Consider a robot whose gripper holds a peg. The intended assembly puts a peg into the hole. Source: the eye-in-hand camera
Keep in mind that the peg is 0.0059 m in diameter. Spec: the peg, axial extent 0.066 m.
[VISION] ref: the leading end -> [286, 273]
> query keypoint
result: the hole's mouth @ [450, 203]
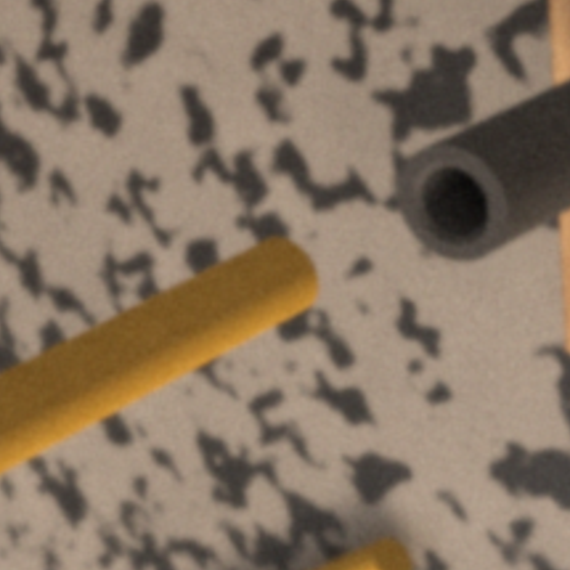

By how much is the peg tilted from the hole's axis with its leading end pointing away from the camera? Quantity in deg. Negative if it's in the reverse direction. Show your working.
If it were straight, the peg would be seen about 47° from end-on
It's seen about 48° from end-on
Its rear end leans 48 - 47 = 1° away from the camera, so its leading end points toward the camera
Final answer: -1
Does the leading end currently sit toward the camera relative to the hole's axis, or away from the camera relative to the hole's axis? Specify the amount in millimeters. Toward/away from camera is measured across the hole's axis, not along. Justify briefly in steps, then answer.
Leading end at [286, 273], hole at [450, 203]
Gap along the axis ≈ 22.3 mm
Pushed straight in, it lands at [472, 180]
Its miss has a component of 31.0 px toward the camera
Scale that way ≈ 10.12 px/mm
Offset = 31.0 / 10.12 = 3.1 mm
Final answer: toward, 3.1 mm
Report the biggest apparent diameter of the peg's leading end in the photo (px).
80 px
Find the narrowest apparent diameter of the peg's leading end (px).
54 px
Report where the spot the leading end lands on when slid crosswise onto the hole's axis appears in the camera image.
[267, 297]
